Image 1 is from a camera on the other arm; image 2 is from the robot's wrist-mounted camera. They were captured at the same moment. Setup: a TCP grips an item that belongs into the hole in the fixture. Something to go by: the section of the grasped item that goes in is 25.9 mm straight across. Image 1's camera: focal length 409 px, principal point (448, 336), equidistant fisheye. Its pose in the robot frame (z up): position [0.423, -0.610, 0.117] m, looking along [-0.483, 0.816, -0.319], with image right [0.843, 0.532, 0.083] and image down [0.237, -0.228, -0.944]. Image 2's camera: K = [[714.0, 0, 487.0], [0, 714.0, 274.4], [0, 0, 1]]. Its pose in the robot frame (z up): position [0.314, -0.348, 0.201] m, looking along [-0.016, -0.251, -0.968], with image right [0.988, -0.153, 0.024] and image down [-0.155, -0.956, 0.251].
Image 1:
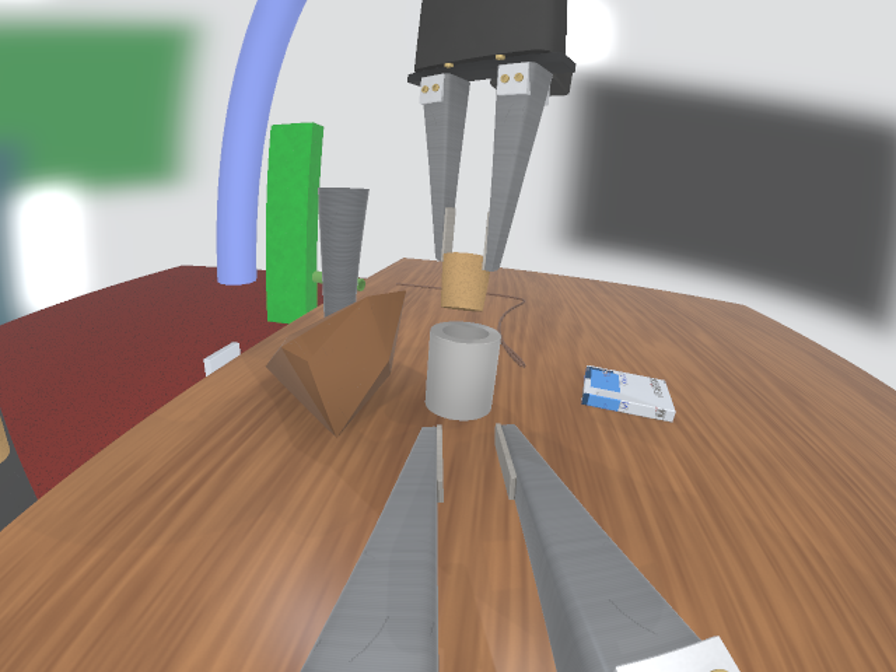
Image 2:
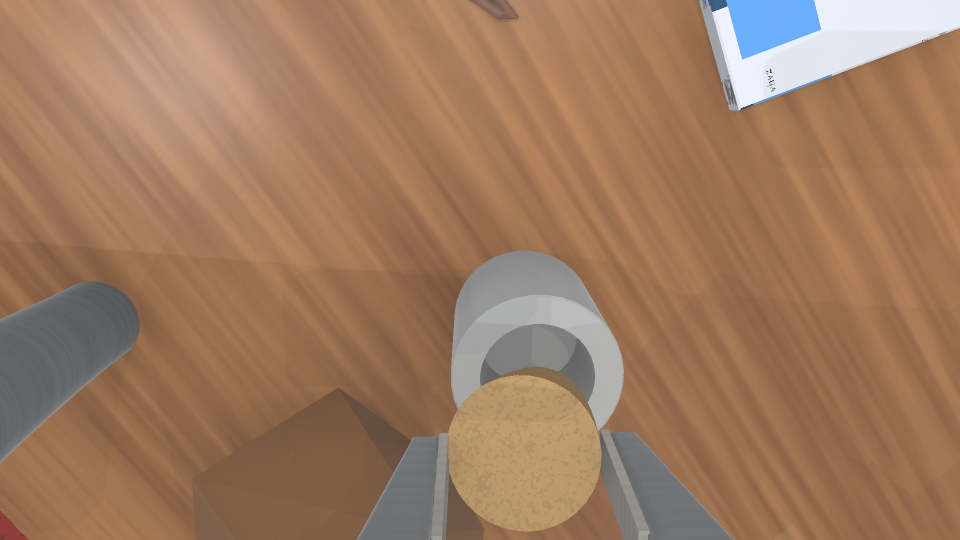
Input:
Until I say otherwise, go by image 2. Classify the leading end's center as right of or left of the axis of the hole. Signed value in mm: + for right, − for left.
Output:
-2.2
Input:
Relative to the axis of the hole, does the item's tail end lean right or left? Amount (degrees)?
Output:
left, 7°
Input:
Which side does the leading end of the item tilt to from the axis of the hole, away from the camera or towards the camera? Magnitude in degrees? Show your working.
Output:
Leading end at (536, 420)
20 mm back along its center line: (527, 441)
If it were straight, that would be at (546, 467)
The difference has a component of 27.1 px towards the camera
At about 4.79 px/mm, that's 27.1 / 4.79 = 5.7 mm
Its tail end leans asin(5.7 / 20) = 17° that way, so its leading end points away from the camera
Answer: away, 17°
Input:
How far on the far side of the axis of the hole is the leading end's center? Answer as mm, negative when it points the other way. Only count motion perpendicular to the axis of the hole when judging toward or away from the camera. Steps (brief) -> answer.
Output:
Image 2: leading end at (536, 420), hole at (537, 378)
Image 1: leading end at (461, 309), hole at (465, 331)
Let g be the gap along the axis, d the offset away from image 2's camera, and s the offset to the right in image 2
s ≈ -2.2 mm
In image 2 it looks 8.6 mm out along the axis: 0.4 g + 0.92 d + 0.02 s = 8.6
In image 1 it looks 12.2 mm out along the axis: 0.95 g - 0.28 d - 0.13 s = 12.2
Solving: g = 13.6 mm, d = 3.5 mm
Answer: +3.5
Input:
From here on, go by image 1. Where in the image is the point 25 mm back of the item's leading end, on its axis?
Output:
(466, 264)
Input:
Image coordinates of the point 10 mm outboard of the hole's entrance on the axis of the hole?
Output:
(467, 314)
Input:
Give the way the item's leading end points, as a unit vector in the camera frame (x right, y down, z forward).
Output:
[-0.11, 0.99, 0.01]
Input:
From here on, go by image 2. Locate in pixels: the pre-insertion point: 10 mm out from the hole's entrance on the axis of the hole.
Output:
(541, 396)
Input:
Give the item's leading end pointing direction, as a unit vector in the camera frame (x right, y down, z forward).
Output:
[0.15, 0.00, 0.99]
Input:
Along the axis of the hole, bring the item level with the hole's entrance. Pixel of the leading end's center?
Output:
(531, 394)
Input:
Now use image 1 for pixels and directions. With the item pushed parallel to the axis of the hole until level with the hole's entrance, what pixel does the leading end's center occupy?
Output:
(459, 332)
